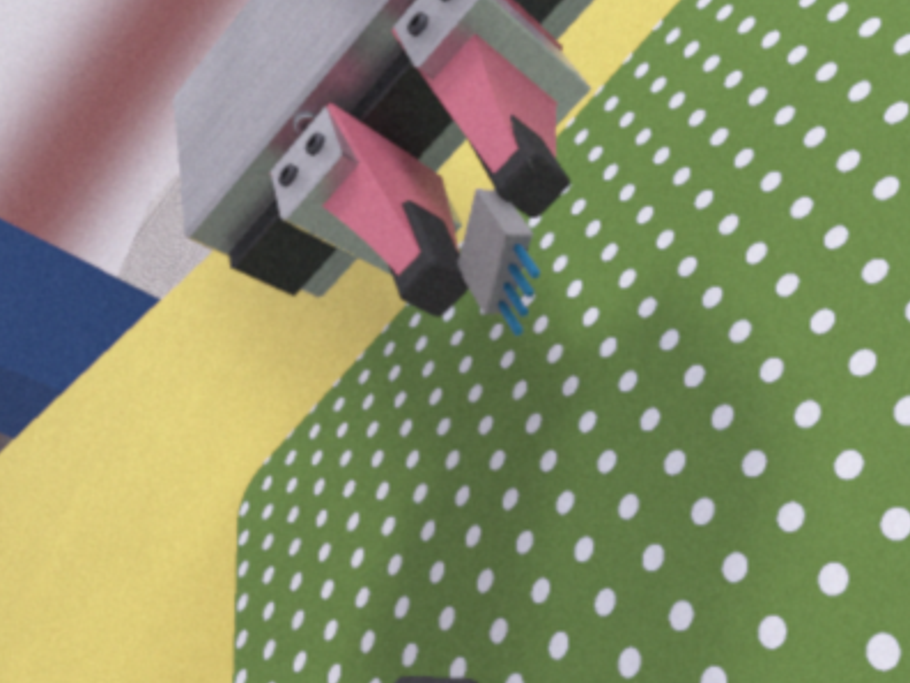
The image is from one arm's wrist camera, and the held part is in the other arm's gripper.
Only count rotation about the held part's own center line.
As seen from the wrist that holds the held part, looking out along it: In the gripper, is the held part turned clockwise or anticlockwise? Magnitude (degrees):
30° clockwise
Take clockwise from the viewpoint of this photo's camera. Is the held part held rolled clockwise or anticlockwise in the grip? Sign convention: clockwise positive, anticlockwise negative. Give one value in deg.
-30
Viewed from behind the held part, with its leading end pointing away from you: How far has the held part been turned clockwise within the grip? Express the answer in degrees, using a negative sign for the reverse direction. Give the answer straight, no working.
30
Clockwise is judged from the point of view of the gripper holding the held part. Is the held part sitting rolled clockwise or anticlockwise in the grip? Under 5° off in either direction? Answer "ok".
Clockwise
